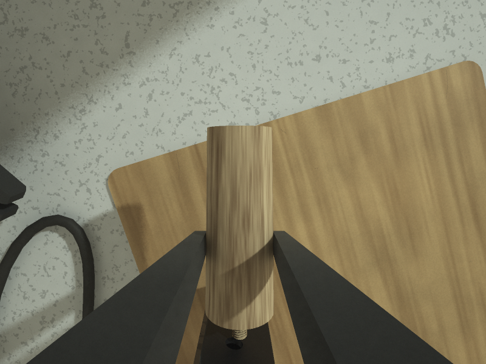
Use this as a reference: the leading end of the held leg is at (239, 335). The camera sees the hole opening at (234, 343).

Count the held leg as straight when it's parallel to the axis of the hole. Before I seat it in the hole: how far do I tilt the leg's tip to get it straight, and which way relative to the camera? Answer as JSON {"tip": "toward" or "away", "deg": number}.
{"tip": "toward", "deg": 2}
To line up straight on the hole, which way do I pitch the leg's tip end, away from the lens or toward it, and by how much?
Toward the lens, 2°
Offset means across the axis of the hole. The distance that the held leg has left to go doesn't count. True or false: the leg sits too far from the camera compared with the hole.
True
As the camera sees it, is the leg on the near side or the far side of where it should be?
the far side
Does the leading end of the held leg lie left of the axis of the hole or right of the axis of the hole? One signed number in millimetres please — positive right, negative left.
1.5
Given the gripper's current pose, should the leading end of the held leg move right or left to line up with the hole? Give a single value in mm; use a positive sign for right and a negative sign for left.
-1.5
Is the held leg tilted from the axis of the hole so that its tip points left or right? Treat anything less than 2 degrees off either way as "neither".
right
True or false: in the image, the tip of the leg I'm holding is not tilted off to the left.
True
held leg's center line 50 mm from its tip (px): (239, 210)
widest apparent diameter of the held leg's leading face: 15 px
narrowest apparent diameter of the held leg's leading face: 10 px
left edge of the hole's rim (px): (225, 341)
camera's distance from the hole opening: 12.7 cm
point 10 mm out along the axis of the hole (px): (238, 319)
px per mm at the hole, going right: 2.6
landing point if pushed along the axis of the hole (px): (238, 340)
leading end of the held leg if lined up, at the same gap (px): (235, 337)
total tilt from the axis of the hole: 10 degrees
